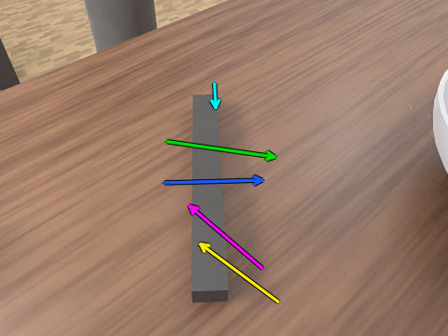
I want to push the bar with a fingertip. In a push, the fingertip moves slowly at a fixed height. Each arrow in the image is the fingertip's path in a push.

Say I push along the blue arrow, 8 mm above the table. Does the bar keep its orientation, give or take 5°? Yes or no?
No
